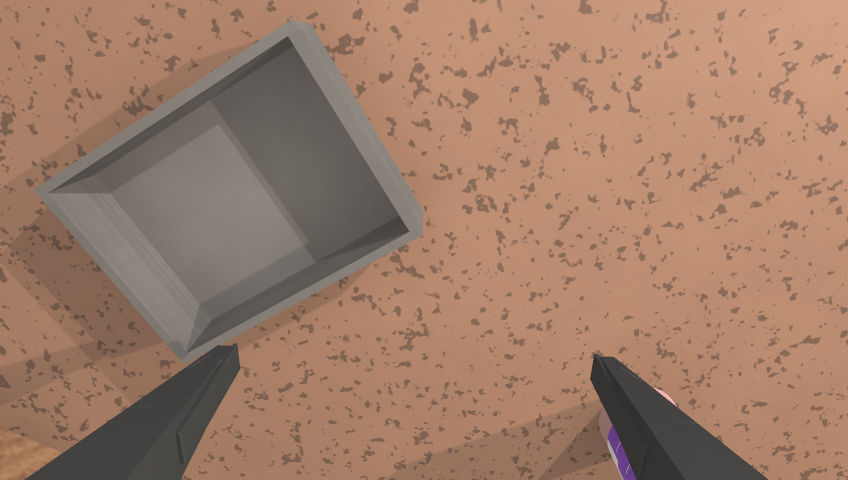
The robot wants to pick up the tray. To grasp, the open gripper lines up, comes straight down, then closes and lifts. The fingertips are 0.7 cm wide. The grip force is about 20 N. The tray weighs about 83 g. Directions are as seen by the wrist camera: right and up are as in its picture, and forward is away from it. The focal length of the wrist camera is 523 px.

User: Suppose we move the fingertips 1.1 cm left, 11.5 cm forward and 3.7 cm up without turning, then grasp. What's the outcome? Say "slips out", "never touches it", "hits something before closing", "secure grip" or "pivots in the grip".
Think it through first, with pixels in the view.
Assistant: Open fingertips: (302, 222) and (489, 228)
Their height above the table: 0.9 cm
Way in: clear.
The fingers overlap it by 2.7 cm from their tips.
Width at the pads: 2.4 cm
Once gripped, the pads press on it head-on.
Weight: about 83 g
Center of mass: (248, 197), 6.8 cm horizontally from the middle of where it's gripped
The pads can hold that.
Answer: secure grip
